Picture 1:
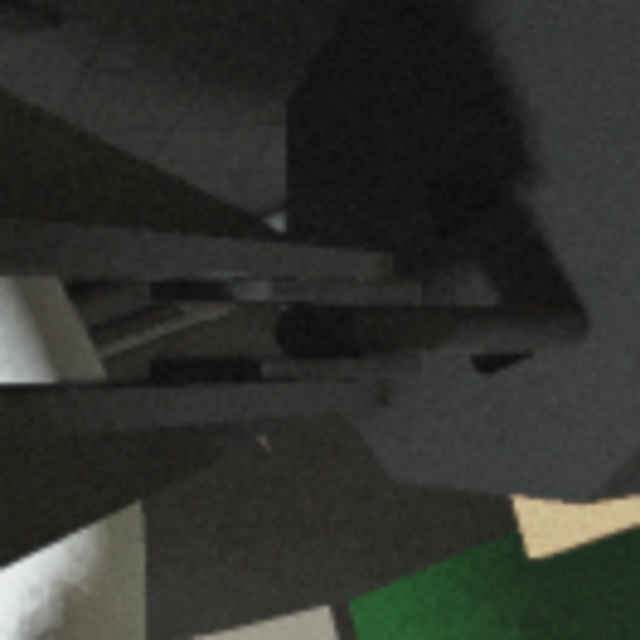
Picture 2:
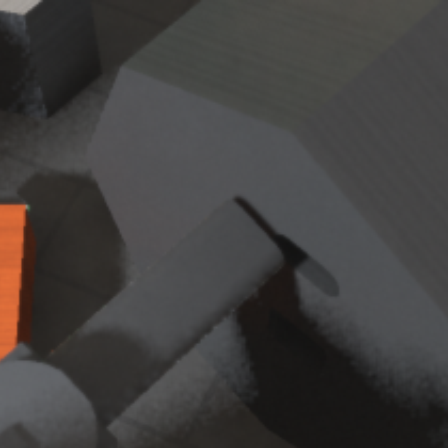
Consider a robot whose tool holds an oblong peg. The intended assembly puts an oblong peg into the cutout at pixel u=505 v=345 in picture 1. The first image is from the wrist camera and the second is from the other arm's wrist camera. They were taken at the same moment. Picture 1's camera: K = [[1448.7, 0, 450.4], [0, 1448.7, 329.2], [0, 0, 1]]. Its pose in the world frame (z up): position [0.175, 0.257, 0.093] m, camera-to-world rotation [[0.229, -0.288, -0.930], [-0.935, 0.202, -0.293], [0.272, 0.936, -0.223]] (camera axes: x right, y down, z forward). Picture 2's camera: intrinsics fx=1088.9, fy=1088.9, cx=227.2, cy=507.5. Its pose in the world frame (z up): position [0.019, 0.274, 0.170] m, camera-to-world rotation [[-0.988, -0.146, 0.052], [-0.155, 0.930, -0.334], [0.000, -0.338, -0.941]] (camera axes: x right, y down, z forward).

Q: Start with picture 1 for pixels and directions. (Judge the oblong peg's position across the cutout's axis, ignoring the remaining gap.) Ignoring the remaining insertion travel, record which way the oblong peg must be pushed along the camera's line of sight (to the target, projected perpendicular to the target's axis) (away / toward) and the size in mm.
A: Away, 6.9 mm
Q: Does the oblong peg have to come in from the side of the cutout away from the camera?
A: No
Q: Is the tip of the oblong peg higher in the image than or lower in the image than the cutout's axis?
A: Higher
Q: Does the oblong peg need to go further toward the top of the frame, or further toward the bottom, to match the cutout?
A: Further toward the bottom
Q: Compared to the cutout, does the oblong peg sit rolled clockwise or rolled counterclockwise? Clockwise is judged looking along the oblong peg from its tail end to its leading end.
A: Clockwise
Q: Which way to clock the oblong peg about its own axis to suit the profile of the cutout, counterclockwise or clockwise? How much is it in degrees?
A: 18° counterclockwise
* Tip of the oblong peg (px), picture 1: (546,329)
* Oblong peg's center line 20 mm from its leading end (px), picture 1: (430,329)
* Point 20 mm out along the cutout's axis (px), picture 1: (388,346)
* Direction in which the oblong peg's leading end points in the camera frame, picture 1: [0.63, 0.00, 0.77]
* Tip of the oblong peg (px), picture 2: (253,233)
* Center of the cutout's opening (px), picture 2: (306,265)
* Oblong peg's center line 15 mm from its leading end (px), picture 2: (164,314)
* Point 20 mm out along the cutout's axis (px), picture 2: (186,375)
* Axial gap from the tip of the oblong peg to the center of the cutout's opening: 1.4 mm
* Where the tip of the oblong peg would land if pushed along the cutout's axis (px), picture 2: (262,225)
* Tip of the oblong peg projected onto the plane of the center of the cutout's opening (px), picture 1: (554,329)
